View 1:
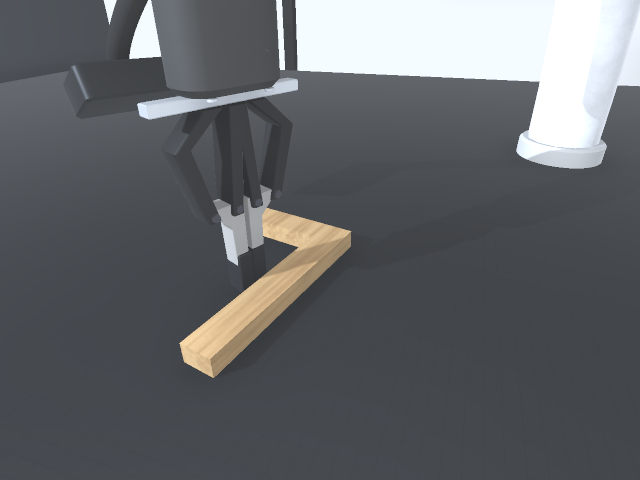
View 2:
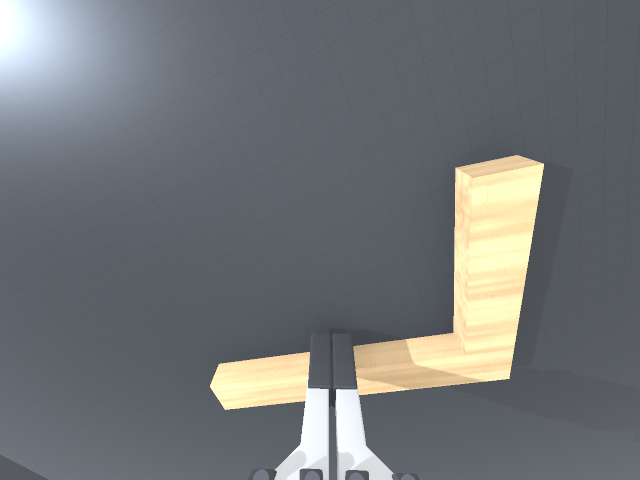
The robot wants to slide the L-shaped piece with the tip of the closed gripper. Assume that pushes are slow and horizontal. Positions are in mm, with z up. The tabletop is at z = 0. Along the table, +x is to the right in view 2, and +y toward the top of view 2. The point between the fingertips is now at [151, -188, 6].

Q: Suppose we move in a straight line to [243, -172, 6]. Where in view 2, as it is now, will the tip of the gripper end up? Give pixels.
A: [534, 323]

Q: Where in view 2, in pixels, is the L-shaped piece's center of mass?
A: [394, 339]

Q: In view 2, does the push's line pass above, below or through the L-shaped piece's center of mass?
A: Through it

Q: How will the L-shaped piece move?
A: It slides along with almost no turn.

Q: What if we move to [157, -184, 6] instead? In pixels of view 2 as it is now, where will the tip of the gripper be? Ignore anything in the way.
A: [344, 337]

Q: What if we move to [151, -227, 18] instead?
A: [330, 415]

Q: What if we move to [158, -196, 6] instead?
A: [345, 354]
